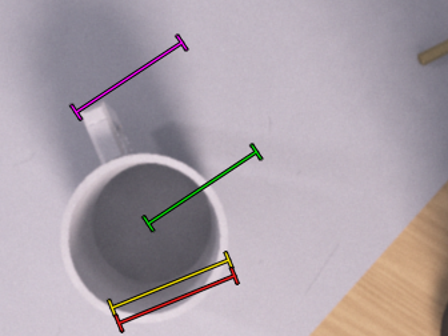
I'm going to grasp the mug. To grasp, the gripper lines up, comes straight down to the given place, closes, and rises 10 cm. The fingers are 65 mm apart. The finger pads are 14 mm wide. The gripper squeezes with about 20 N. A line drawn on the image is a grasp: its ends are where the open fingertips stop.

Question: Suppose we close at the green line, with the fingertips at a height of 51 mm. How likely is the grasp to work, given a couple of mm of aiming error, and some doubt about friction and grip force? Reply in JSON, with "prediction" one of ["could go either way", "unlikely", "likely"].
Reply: {"prediction": "likely"}
